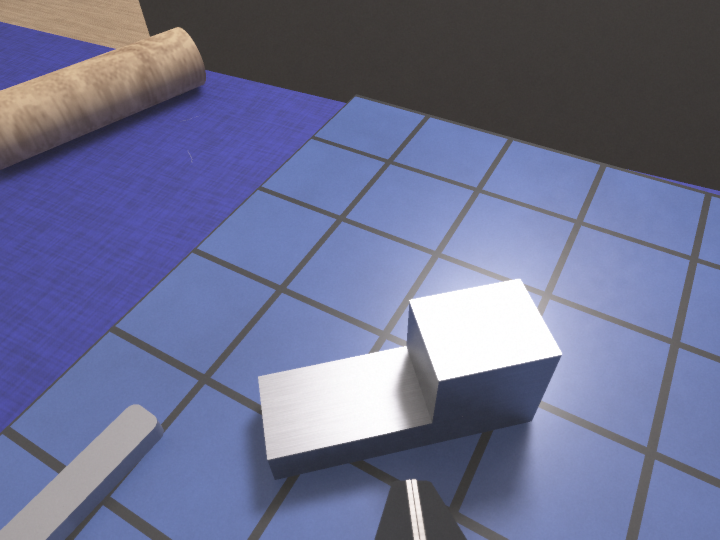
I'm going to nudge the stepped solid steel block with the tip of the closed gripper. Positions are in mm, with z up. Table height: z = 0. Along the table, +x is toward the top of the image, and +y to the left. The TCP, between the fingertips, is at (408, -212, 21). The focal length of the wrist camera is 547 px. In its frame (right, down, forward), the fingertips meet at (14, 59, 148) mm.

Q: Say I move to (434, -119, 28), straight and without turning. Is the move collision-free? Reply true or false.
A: true
